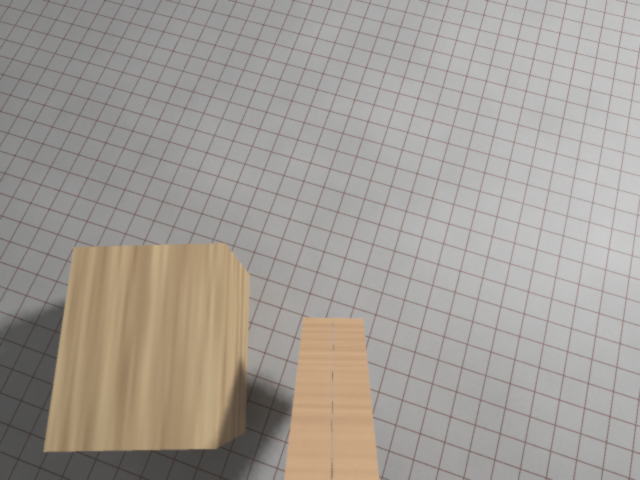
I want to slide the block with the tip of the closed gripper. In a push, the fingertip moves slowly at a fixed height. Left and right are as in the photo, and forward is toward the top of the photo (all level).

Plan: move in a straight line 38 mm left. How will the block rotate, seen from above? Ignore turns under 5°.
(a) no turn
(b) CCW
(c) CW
a
